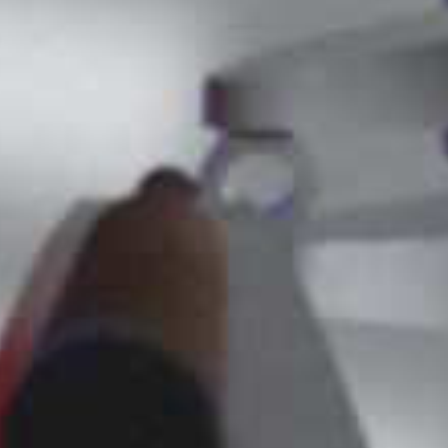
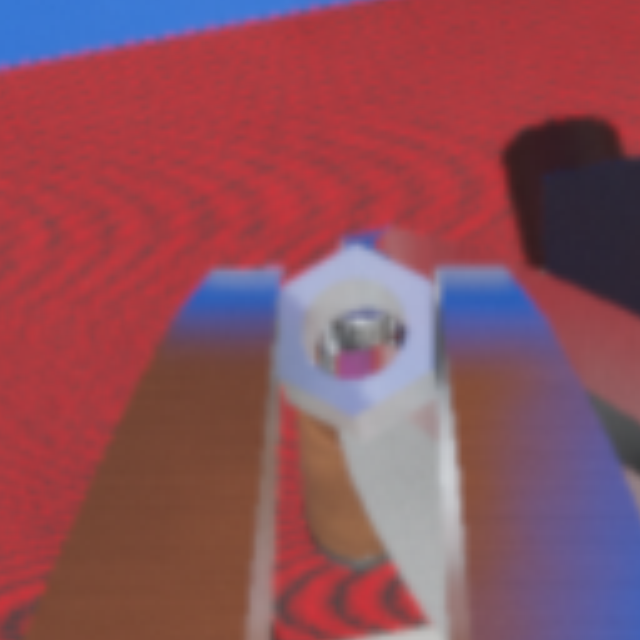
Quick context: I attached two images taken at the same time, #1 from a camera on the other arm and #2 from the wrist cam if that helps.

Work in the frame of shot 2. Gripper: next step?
Tilt the held hex nut's back end 7 degrees right, pivoting on its leading end. Move the held hex nut 10.3 mm away from the camera. Then push it straight on.
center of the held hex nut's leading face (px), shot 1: (258, 190)
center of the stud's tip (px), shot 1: (167, 199)
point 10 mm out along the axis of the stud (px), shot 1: (171, 182)
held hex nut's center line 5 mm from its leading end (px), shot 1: (258, 176)
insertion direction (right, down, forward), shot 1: [-0.05, -0.01, -1.00]
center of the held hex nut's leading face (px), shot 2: (364, 357)
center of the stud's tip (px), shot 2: (359, 283)
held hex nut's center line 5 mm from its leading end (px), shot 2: (357, 336)
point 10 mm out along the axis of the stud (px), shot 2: (359, 240)
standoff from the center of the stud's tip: 9.2 mm
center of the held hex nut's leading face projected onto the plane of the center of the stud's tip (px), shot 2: (364, 393)
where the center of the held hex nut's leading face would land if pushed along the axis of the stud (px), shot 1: (259, 206)
